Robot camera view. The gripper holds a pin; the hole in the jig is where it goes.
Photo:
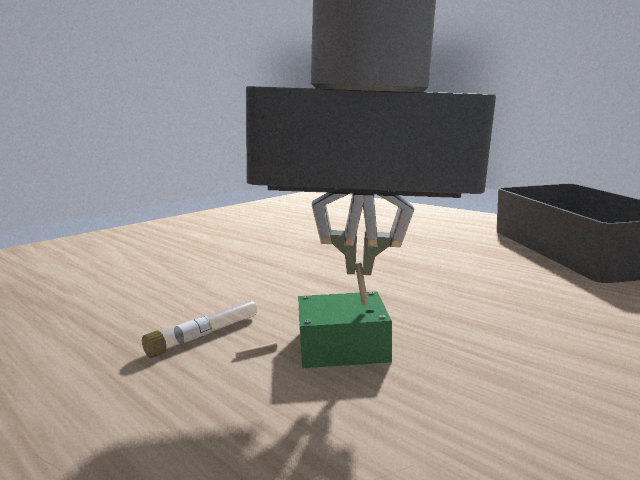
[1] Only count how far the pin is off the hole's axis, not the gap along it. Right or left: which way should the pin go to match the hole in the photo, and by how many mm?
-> Right, 2.9 mm

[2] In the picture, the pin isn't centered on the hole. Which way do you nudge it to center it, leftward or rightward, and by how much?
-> Rightward, 2.9 mm

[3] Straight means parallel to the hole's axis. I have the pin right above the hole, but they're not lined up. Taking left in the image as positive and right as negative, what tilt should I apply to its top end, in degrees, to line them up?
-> -8°

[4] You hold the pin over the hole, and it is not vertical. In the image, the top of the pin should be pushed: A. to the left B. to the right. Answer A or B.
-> B
